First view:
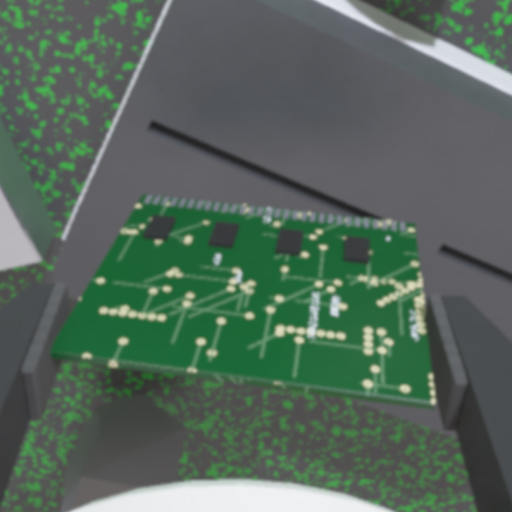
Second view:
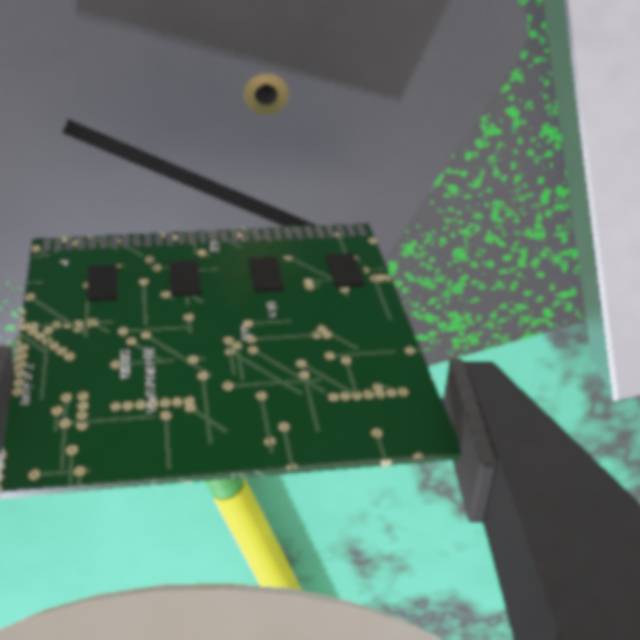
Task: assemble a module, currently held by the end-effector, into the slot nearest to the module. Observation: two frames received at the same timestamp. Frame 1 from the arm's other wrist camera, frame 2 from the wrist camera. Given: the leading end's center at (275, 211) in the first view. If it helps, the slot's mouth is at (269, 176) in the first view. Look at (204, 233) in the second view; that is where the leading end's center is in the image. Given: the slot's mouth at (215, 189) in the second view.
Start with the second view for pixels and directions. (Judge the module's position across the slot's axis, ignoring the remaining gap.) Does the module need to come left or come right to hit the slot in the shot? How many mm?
Right, 1.4 mm
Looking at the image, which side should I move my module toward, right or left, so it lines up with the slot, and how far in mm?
Right, 1.4 mm
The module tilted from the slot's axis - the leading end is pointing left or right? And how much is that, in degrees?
Left, 7°
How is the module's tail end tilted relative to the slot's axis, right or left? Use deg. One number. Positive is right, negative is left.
7
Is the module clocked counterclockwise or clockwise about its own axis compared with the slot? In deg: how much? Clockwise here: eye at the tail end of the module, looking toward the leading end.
Counterclockwise, 24°
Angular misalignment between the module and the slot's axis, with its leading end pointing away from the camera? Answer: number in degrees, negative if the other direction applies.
-5
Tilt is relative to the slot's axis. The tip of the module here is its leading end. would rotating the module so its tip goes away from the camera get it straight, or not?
yes
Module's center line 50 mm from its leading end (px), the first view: (239, 364)
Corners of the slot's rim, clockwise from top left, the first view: (151, 119), (385, 219), (378, 229), (146, 131)
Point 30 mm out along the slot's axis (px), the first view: (268, 255)
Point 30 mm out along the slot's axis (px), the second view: (210, 274)
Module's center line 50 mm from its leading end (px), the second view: (235, 453)
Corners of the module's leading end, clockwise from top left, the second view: (38, 237), (363, 222), (362, 229), (38, 244)
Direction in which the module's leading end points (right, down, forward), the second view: [-0.13, -0.51, 0.85]
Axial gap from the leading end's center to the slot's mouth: 15.4 mm
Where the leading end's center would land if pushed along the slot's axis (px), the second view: (207, 193)
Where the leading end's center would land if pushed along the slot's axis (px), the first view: (275, 174)
